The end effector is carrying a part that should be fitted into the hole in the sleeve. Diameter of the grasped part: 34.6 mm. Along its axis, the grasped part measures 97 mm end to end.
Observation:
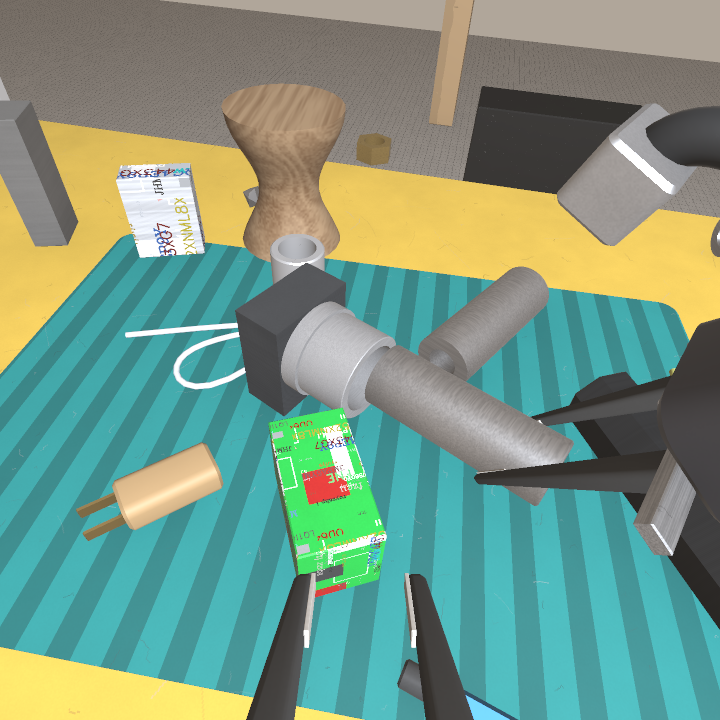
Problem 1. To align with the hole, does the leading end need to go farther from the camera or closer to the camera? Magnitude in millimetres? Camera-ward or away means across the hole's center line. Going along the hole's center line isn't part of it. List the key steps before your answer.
Leading end at (384, 374), hole at (370, 378)
Gap along the axis ≈ 0.5 mm
Pushed straight in, it lands at (383, 373)
Its miss has a component of 9.2 px farther from the camera
Scale that way ≈ 0.68 px/mm
Offset = 9.2 / 0.68 = 13.5 mm
So: closer, 13.5 mm
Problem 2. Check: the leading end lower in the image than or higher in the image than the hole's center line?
higher
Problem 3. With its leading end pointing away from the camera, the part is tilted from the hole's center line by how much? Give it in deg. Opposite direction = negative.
+1
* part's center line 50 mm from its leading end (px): (466, 422)
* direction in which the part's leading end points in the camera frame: [-0.78, -0.46, 0.41]
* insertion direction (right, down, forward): [-0.79, -0.46, 0.39]
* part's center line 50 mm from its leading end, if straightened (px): (466, 422)
